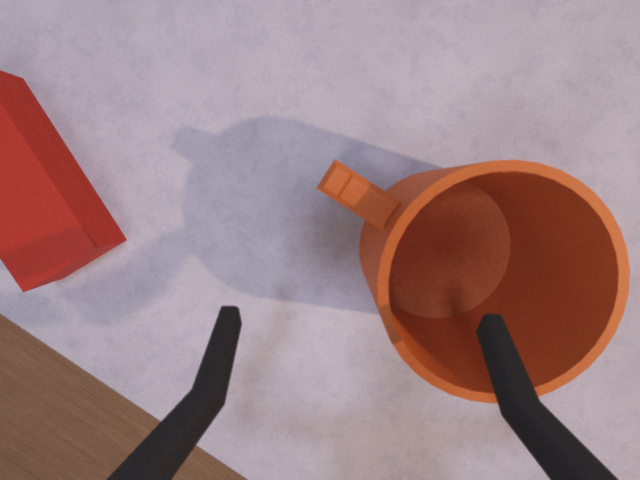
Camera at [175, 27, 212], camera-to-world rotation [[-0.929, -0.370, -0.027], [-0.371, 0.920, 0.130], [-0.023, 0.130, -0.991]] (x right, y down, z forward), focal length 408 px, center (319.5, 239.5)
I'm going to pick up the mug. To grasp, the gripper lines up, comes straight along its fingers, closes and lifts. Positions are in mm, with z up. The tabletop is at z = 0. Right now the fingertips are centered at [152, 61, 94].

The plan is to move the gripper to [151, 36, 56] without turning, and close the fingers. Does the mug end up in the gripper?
Yes.

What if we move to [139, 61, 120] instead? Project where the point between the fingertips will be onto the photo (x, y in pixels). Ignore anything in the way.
[418, 376]

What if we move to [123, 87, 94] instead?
[413, 430]
